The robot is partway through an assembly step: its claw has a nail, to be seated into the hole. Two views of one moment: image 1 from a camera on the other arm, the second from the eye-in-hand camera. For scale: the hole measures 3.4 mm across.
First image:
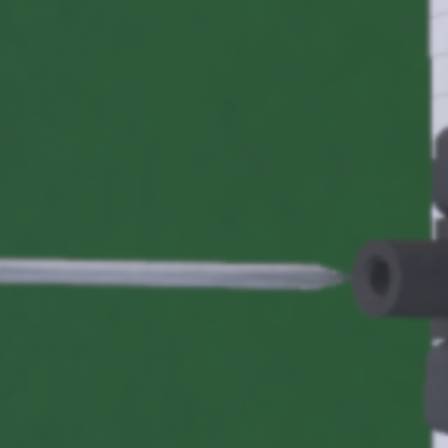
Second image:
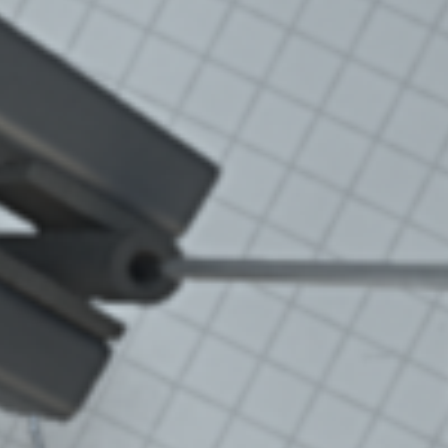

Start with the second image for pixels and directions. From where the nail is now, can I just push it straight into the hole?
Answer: Yes. It's lined up and straight, so slide it straight in.
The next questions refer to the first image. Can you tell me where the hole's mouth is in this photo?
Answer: (375, 278)
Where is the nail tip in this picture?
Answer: (350, 277)
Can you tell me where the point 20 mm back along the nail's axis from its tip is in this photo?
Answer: (136, 273)
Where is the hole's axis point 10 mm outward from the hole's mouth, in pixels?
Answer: (268, 276)
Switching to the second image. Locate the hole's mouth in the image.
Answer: (148, 268)
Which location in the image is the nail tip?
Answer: (161, 268)
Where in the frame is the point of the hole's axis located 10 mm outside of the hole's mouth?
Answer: (206, 269)
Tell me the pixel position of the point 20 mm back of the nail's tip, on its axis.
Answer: (285, 271)
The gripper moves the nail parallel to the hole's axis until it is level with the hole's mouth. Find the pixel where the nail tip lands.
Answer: (148, 268)
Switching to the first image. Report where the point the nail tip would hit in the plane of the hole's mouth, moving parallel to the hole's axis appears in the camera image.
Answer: (375, 278)
